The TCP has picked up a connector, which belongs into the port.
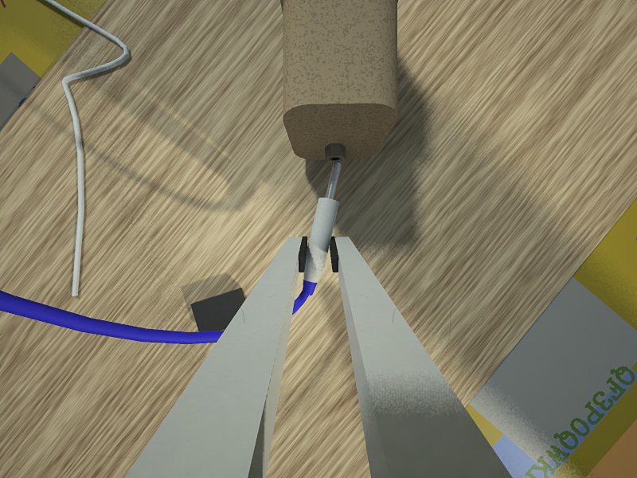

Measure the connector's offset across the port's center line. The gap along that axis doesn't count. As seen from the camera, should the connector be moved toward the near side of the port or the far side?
far
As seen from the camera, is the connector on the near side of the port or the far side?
near
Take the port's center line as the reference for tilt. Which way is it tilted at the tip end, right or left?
right
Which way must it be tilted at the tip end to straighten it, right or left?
left
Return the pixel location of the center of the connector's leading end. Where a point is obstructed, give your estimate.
[337, 162]
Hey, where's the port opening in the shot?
[335, 158]
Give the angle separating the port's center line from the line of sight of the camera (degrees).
71
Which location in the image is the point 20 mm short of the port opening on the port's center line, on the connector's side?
[335, 198]
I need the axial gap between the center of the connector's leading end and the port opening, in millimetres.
5.4
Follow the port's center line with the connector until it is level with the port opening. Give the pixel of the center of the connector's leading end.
[337, 150]
